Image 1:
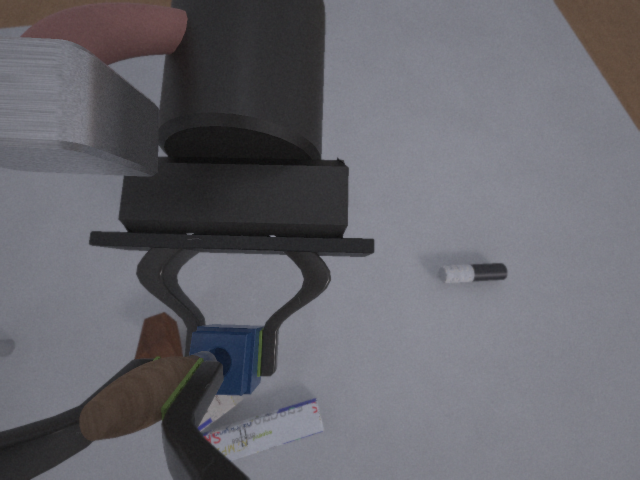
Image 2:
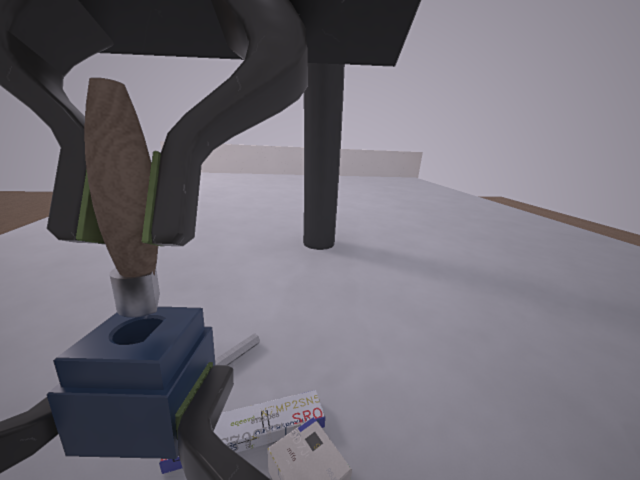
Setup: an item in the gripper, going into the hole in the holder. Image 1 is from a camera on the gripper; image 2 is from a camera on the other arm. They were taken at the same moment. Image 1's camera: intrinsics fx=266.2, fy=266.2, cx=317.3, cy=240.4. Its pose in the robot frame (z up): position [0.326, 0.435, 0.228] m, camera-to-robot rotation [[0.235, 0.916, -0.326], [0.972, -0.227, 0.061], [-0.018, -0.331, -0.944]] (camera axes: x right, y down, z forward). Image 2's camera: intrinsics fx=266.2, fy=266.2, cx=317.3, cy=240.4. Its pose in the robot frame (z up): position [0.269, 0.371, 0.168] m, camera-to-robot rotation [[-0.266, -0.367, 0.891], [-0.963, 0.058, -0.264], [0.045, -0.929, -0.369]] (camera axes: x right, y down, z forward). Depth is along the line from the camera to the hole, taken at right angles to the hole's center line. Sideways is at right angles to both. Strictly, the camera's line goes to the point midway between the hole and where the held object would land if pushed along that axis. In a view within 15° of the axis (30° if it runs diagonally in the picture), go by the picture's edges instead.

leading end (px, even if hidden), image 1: [203, 366]
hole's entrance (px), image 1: [215, 363]
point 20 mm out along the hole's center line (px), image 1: [188, 377]
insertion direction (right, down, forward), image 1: [0.02, 0.24, 0.97]
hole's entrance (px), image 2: [139, 328]
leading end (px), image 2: [144, 305]
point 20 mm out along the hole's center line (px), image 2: [125, 245]
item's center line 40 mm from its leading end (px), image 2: [112, 109]
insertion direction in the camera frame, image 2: [-0.04, 0.96, 0.28]
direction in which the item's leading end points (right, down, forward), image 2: [-0.04, 0.96, 0.28]
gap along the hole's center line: 0.60 cm
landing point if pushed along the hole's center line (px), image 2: [148, 329]
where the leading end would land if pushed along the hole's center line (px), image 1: [210, 362]
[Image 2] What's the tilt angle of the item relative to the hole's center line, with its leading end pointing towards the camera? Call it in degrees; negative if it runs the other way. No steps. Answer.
0
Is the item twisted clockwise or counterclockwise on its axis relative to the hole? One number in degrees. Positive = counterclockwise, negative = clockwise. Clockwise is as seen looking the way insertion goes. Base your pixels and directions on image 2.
25
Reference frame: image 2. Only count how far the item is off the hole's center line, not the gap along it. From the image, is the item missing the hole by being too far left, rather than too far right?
No
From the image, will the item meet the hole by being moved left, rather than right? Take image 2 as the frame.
Yes
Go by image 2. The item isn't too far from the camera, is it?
No, it isn't.
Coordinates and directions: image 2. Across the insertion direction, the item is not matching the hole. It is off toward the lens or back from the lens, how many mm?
Toward the lens, 1.2 mm.
